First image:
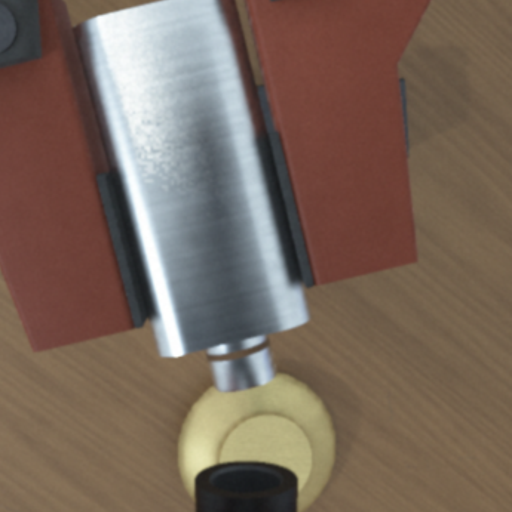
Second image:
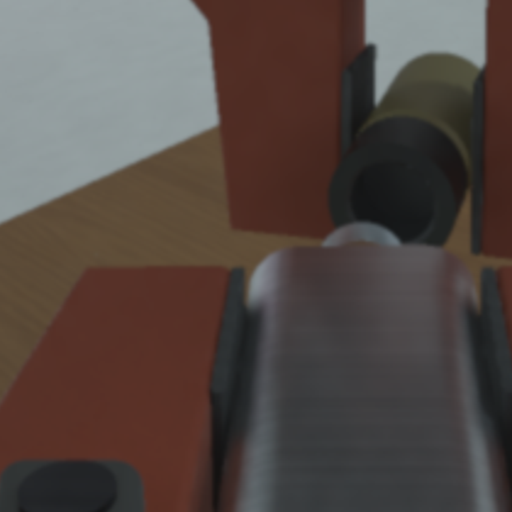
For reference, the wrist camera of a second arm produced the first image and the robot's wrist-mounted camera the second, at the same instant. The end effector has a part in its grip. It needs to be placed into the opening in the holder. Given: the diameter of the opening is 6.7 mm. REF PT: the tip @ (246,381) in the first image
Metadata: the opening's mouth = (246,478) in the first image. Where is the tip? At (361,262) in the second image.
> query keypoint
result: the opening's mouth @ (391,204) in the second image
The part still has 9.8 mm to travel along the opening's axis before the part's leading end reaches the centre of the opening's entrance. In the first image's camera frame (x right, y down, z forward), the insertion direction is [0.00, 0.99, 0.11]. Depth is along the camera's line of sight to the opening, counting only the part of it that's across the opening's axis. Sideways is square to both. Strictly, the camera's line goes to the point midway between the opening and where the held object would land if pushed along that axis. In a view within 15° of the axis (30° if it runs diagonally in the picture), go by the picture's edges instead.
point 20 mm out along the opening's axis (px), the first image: (246,279)
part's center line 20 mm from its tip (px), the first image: (196,183)
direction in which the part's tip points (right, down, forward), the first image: [0.24, 0.97, 0.11]
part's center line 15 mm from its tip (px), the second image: (363,375)
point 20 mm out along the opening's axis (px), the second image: (325,331)
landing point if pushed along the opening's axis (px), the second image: (391,206)
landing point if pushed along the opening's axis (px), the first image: (246,478)

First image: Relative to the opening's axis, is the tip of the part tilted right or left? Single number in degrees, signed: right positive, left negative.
13.8

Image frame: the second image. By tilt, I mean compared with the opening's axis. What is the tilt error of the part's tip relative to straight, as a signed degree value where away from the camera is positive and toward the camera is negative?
+6.1°

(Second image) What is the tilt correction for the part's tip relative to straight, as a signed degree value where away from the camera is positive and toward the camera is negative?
-6.1°
